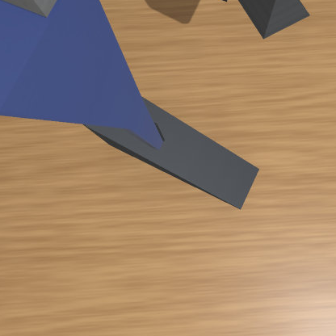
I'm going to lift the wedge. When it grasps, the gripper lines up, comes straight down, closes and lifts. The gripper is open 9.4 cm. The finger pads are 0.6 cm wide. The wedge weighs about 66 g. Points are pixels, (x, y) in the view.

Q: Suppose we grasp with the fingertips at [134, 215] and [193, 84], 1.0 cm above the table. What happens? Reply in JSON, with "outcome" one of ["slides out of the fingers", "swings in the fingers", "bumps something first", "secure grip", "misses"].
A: {"outcome": "secure grip"}
